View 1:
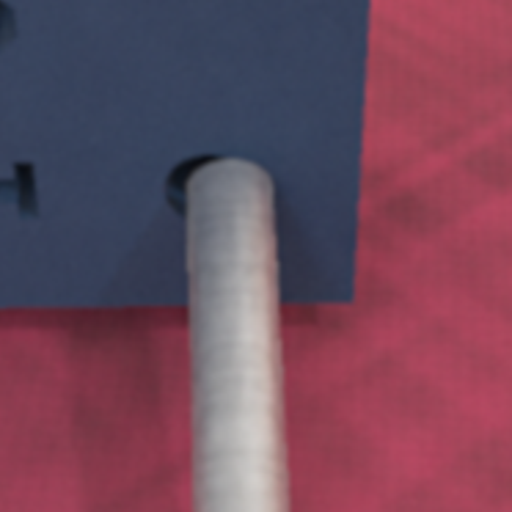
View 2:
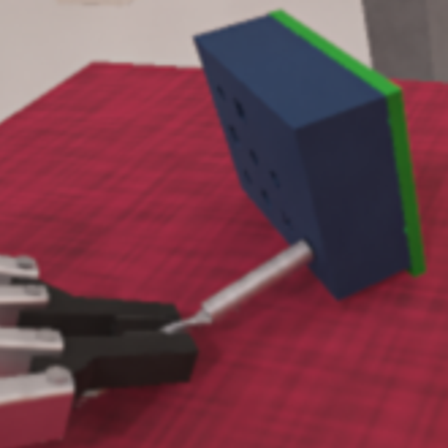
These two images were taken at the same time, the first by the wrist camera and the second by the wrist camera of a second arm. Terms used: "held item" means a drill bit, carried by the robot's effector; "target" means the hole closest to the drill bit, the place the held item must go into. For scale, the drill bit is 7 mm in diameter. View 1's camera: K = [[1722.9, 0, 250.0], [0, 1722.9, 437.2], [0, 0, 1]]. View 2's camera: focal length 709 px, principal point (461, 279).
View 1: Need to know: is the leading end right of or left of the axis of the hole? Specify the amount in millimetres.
Right, 1.9 mm

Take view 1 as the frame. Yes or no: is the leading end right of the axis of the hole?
Yes

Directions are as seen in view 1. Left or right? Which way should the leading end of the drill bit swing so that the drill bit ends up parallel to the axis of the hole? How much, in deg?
Right, 1.0°

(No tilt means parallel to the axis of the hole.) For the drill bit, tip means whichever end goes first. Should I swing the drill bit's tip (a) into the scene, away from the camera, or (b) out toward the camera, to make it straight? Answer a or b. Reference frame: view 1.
a

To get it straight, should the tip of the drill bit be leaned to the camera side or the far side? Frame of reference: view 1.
Lean it 10.5° to the far side.

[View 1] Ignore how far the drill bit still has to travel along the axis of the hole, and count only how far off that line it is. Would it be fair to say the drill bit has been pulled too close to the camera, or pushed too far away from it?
pulled

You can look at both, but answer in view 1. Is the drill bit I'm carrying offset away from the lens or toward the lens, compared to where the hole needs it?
It's offset toward the lens.
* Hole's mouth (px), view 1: (207, 189)
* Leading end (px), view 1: (229, 182)
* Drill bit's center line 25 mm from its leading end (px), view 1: (238, 433)
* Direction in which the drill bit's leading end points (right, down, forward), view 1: [-0.03, -0.84, 0.55]
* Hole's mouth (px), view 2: (310, 248)
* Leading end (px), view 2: (310, 249)
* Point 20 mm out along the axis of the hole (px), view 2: (248, 275)
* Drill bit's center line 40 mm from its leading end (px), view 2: (192, 324)
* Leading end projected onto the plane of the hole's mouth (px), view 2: (312, 248)
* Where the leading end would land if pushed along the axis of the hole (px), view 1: (229, 178)
